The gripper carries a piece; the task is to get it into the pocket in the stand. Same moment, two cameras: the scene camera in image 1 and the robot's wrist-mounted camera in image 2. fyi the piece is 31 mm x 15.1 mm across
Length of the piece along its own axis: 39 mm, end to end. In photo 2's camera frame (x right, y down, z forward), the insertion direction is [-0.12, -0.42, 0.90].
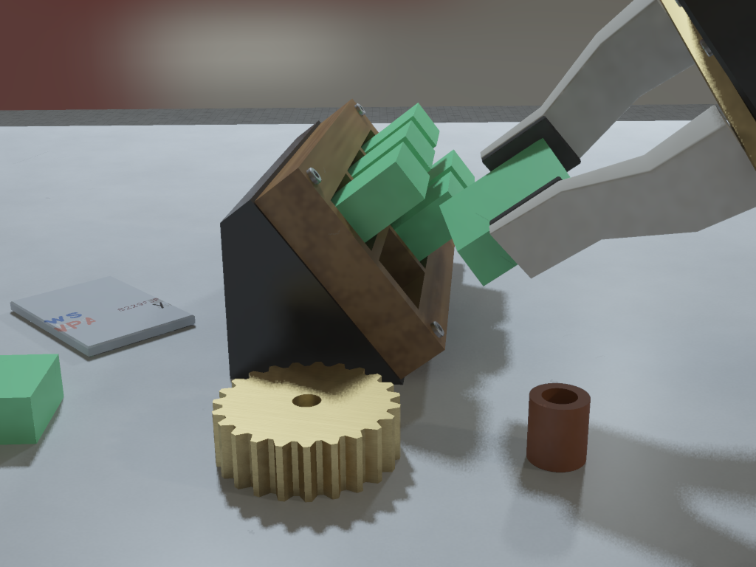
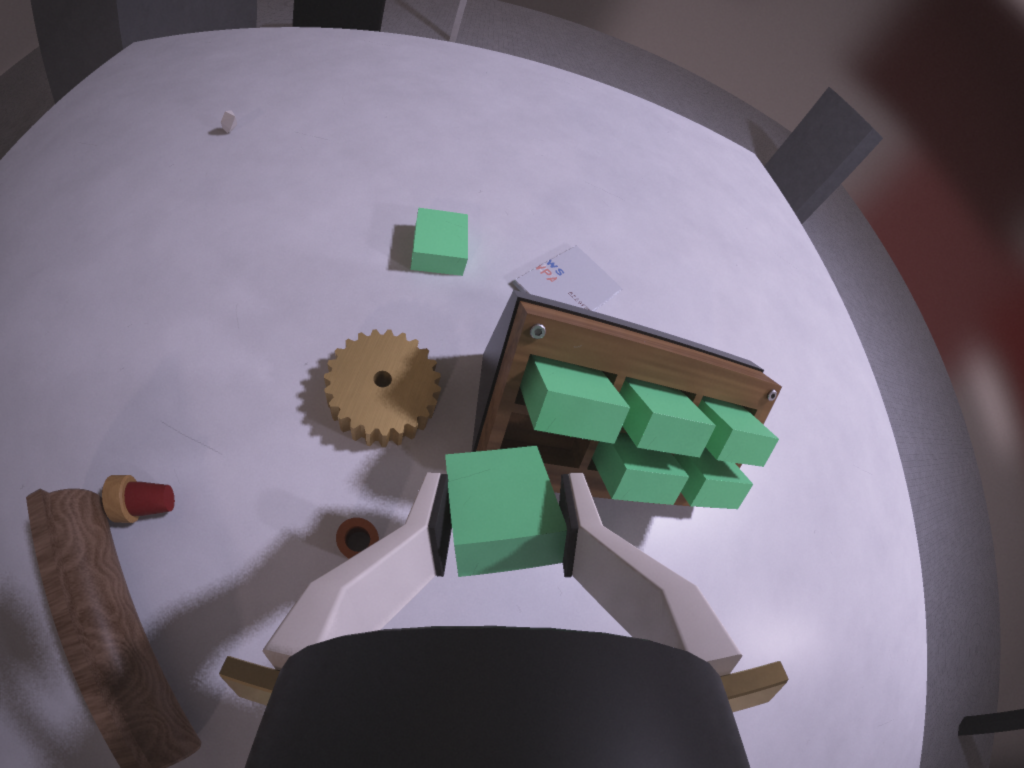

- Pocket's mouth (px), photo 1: [403, 266]
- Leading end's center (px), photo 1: [460, 244]
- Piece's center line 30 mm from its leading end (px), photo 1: [543, 191]
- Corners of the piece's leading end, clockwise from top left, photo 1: [439, 205], [463, 238], [483, 286], [457, 251]
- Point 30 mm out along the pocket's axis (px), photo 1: [474, 216]
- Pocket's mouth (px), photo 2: [547, 442]
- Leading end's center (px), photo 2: [491, 467]
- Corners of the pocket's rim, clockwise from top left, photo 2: [511, 411], [596, 427], [578, 468], [497, 455]
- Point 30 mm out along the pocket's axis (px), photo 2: [563, 487]
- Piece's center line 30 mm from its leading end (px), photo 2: [506, 532]
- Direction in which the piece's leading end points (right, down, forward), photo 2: [-0.18, -0.49, 0.86]
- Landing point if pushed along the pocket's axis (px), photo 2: [486, 429]
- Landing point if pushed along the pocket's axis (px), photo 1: [394, 290]

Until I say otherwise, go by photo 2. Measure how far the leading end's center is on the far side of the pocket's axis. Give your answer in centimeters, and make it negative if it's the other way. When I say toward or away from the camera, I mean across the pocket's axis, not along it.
-1.33

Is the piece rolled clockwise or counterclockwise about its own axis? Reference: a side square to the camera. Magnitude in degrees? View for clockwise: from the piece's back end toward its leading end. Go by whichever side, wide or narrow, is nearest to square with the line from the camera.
Clockwise, 8.6°

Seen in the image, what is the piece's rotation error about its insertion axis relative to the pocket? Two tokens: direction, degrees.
anticlockwise 15.9

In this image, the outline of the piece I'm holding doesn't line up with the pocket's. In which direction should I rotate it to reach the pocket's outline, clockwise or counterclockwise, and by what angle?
Clockwise, 15.9°.

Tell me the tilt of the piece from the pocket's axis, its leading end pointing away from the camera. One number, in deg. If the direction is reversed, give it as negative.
-5.0

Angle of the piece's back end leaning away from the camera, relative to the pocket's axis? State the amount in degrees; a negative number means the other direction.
5.0

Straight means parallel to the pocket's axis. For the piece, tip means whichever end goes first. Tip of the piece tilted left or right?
Left

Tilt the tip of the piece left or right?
Right

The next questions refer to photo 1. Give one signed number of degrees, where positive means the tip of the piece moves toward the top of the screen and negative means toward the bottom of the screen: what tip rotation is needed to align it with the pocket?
-2.3

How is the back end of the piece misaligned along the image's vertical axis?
Tilted down
